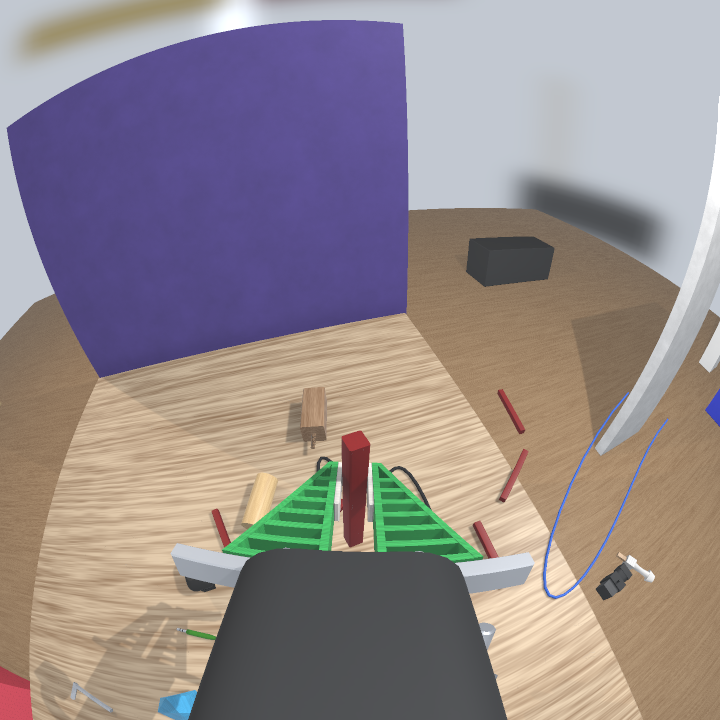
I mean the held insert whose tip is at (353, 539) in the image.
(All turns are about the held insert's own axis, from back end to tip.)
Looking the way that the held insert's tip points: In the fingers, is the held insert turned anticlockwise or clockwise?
Anticlockwise

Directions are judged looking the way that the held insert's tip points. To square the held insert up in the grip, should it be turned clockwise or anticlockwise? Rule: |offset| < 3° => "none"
Clockwise
